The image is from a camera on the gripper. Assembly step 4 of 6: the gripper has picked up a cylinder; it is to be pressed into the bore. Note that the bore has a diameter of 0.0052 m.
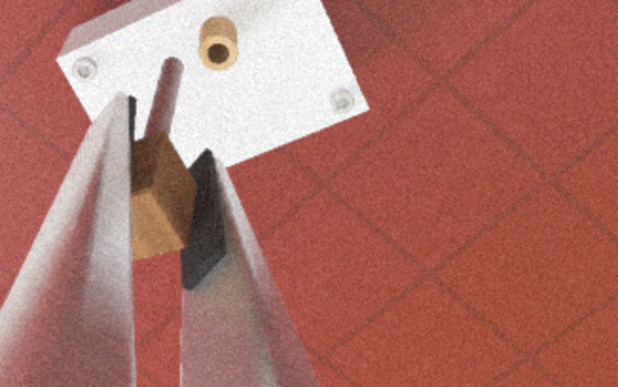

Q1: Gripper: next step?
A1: Tilt the cylinder's rear end 4° right and 11° closer to the camera, pivoting on its tip. Shift the cylinder 10 mm right. Then guide it straight in.
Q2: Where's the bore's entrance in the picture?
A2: (218, 53)
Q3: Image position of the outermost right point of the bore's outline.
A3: (229, 54)
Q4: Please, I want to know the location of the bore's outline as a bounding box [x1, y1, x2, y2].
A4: [207, 43, 229, 64]
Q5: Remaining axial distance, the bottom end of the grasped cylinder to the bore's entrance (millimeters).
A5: 10 mm
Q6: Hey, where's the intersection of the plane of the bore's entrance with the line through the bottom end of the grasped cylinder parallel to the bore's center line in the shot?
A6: (175, 49)
